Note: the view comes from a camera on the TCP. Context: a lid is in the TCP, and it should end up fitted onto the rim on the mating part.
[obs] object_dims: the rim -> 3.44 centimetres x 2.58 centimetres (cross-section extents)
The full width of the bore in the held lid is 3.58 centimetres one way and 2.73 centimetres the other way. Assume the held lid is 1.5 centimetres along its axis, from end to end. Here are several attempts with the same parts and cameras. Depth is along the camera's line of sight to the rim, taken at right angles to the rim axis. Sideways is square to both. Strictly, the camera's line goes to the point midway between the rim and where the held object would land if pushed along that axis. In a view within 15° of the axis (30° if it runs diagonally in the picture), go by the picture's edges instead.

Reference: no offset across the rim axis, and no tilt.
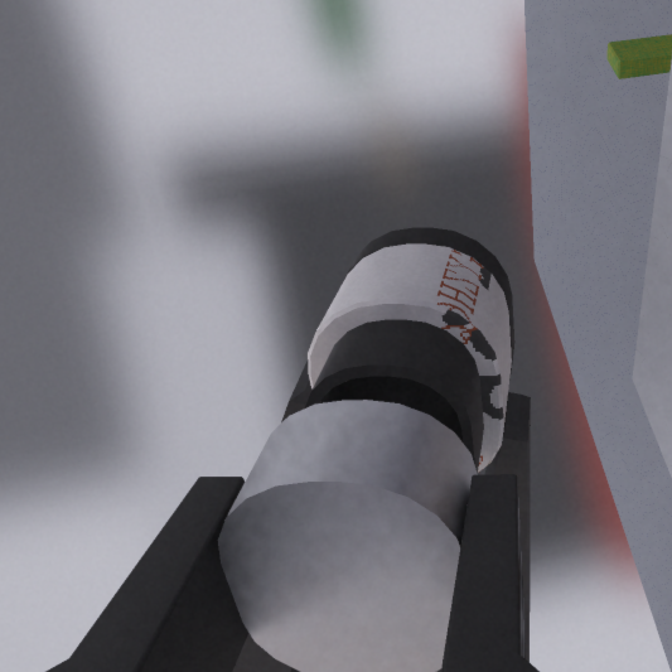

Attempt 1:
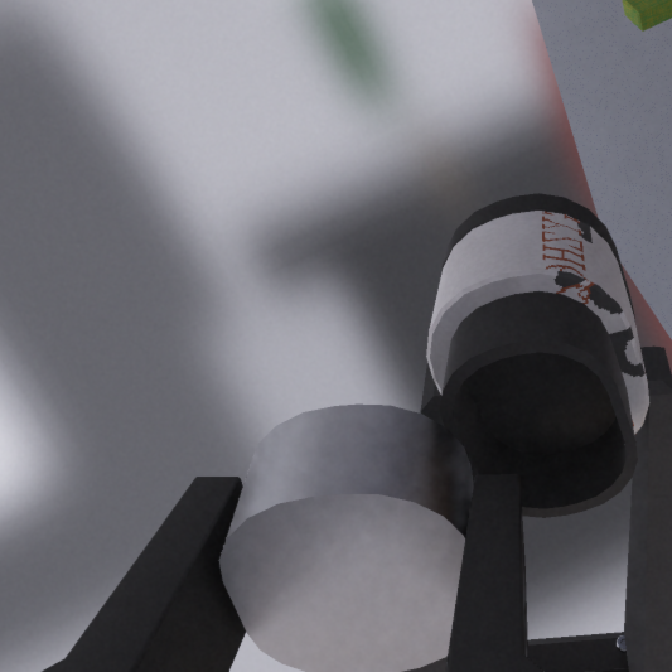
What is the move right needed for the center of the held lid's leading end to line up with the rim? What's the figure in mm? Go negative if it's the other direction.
24
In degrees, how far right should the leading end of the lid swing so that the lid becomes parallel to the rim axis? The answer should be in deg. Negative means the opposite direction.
4.8
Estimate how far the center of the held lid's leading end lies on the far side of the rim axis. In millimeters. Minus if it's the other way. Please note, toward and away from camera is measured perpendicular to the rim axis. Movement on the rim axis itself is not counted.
12
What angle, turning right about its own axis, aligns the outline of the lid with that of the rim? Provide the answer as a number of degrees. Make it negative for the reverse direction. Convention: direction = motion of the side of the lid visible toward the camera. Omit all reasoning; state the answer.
-15.9
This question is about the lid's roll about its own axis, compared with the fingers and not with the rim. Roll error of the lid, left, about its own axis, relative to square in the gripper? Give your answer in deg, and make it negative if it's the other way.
0.0

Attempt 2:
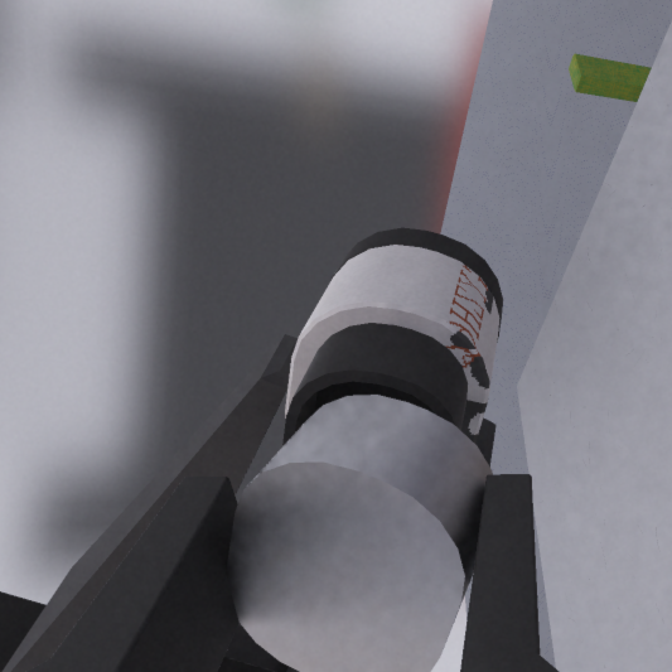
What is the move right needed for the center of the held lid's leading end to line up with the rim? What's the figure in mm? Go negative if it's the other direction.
-5
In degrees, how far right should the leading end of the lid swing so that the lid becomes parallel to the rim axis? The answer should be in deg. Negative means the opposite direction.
-11.7
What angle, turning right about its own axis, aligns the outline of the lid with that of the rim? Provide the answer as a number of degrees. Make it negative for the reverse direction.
-1.5
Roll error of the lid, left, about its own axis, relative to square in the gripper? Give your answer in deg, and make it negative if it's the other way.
-19.0

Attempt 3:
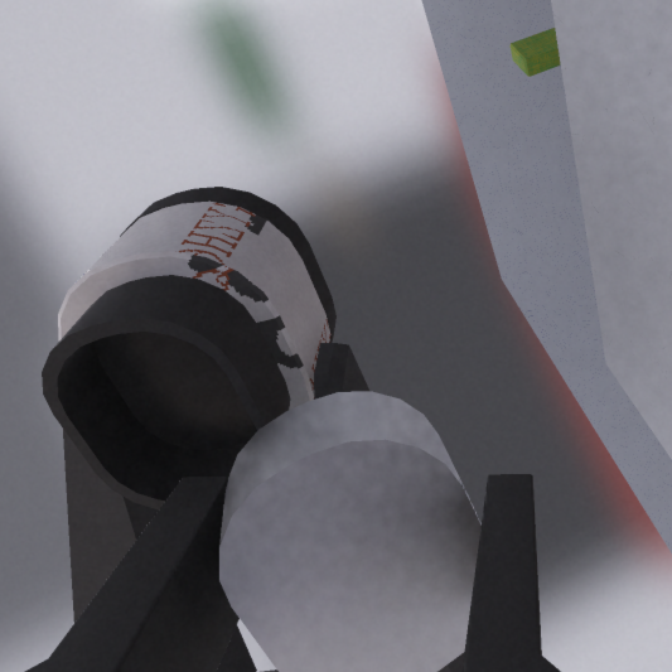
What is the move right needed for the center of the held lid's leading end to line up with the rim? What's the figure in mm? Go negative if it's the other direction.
-29
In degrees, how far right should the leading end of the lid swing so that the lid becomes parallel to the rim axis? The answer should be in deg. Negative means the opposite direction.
7.6
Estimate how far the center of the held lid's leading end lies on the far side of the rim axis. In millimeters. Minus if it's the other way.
1
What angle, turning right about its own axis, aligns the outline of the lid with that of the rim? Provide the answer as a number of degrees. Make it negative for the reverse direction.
5.3
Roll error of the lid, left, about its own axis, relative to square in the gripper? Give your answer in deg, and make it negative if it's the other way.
19.1
